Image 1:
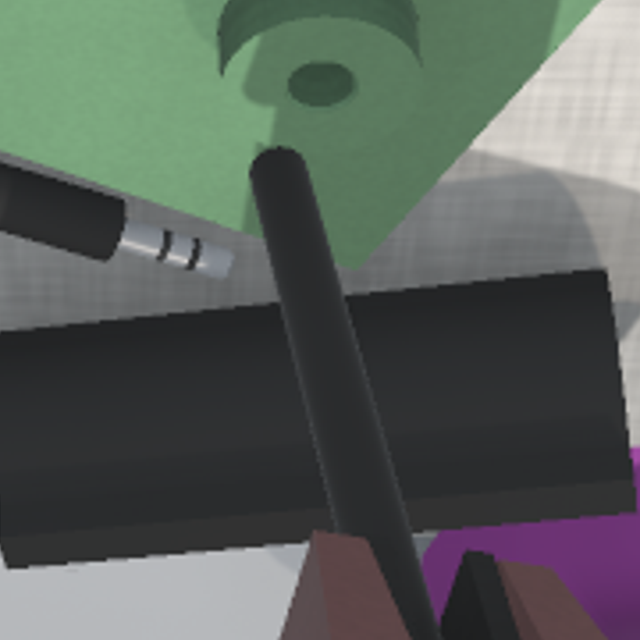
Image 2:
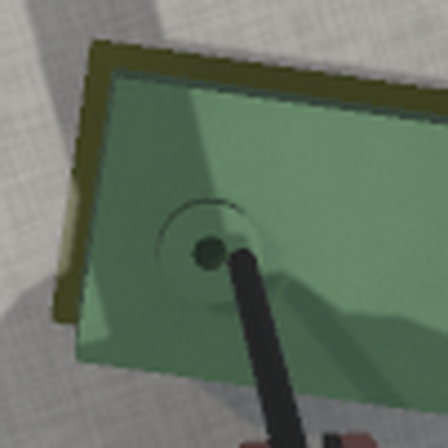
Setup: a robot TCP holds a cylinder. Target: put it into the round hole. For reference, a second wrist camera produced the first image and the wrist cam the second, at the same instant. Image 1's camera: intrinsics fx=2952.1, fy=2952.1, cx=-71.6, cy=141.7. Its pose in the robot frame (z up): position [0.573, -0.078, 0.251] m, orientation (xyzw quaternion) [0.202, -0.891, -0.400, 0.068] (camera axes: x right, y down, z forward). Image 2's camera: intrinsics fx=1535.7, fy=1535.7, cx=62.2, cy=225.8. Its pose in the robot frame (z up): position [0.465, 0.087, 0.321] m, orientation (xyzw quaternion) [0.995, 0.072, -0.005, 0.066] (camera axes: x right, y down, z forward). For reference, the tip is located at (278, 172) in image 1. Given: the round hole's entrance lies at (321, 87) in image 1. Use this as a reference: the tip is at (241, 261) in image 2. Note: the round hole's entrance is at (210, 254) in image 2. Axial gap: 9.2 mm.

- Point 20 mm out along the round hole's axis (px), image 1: (335, 297)
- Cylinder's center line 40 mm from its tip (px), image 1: (362, 490)
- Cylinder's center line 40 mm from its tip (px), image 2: (285, 429)
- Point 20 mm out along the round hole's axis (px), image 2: (222, 277)
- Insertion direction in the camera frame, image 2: [0.02, -0.13, 0.99]
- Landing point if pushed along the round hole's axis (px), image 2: (235, 251)
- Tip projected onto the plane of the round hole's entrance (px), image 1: (273, 79)
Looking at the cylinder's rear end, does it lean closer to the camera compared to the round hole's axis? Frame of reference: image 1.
Yes
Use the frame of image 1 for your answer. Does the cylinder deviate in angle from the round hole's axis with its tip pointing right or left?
Left
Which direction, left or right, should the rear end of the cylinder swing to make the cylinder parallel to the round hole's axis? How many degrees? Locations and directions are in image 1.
Left, 6°
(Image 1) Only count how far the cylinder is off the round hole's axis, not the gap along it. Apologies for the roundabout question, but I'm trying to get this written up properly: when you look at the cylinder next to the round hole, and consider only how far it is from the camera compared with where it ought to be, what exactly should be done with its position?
Move it farther from the camera
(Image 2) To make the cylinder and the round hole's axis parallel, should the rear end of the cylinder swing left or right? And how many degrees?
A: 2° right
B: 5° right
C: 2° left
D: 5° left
C
